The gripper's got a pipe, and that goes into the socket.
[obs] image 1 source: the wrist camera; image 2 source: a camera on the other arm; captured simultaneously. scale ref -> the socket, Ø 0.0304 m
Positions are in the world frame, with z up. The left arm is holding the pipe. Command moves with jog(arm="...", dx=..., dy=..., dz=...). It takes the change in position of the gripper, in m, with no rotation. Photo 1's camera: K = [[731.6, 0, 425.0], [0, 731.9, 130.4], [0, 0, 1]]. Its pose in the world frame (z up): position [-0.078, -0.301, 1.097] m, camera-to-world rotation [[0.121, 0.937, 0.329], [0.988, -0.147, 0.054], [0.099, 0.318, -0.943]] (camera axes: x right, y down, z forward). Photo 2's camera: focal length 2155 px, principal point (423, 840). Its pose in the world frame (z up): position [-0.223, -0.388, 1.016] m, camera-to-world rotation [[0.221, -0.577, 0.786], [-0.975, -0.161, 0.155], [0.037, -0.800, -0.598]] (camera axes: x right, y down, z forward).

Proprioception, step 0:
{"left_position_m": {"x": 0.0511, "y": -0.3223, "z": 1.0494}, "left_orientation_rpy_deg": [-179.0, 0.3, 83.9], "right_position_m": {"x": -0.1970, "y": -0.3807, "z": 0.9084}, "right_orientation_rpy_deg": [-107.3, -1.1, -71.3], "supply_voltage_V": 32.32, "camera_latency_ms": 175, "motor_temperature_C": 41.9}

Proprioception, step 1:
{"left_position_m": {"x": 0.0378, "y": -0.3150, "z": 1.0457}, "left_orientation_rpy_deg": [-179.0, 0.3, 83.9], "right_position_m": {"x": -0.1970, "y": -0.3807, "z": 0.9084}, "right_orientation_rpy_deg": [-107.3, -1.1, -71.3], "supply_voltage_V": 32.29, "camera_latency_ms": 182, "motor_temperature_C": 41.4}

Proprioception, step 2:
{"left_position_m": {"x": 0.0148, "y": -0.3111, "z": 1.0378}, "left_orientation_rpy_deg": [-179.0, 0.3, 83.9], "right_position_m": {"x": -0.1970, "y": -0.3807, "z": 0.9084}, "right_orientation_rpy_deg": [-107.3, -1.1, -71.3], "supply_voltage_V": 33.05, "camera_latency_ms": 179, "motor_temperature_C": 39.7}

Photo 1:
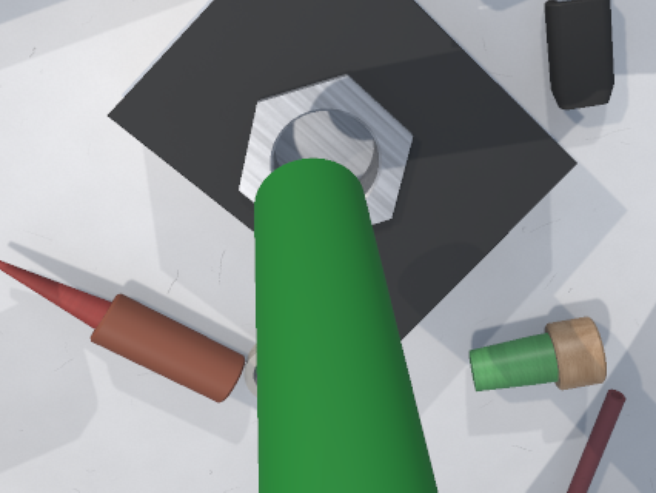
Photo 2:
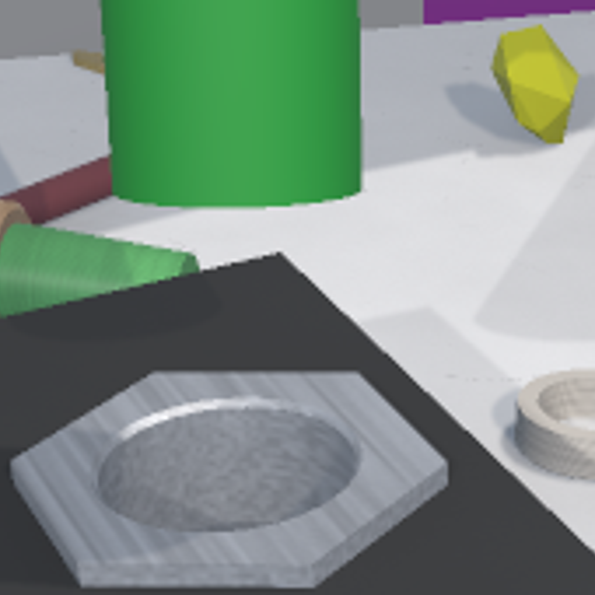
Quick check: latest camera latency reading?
179 ms
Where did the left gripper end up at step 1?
{"x": 0.0378, "y": -0.3150, "z": 1.0457}
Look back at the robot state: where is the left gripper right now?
{"x": 0.0148, "y": -0.3111, "z": 1.0378}
